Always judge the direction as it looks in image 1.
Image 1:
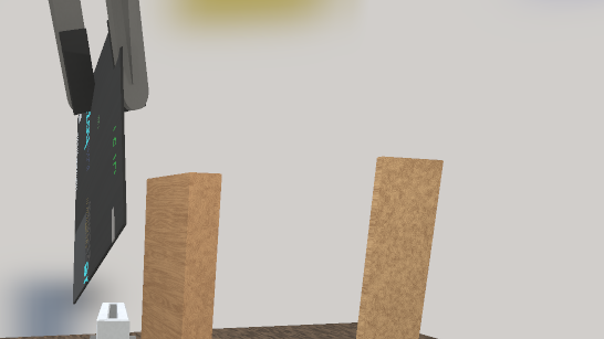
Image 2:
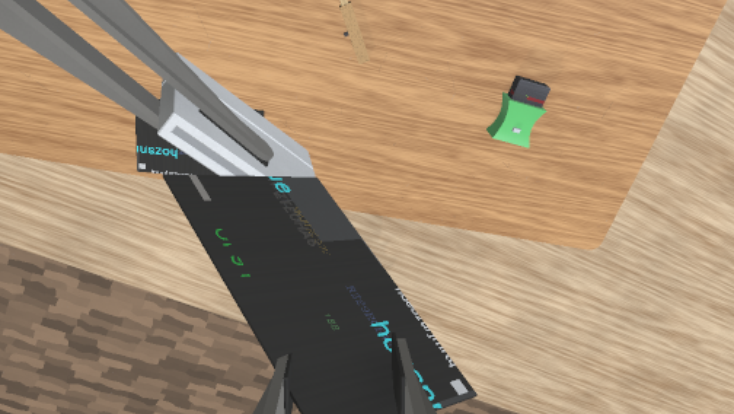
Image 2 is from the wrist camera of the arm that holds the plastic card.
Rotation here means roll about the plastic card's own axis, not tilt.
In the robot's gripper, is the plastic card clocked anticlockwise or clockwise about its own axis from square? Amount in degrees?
33° anticlockwise
